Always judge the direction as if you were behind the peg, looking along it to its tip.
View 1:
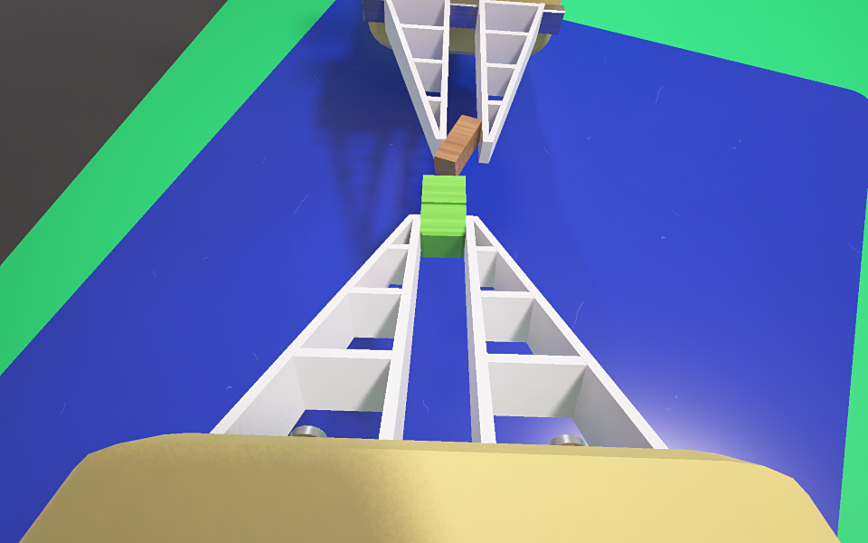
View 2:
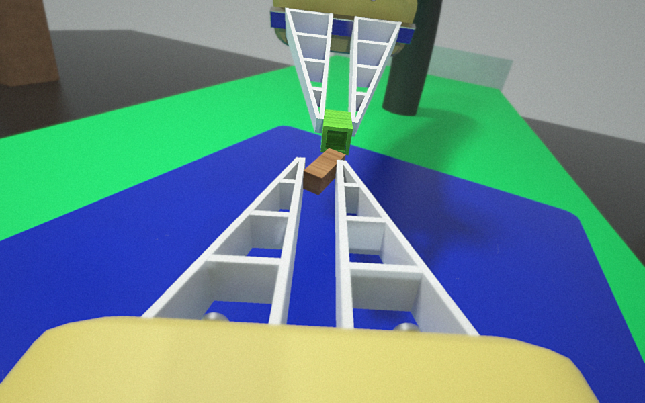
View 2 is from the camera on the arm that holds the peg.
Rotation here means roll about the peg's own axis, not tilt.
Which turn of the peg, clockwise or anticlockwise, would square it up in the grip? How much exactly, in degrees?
7° anticlockwise
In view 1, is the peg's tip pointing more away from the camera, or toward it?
toward
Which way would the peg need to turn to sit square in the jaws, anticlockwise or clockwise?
anticlockwise
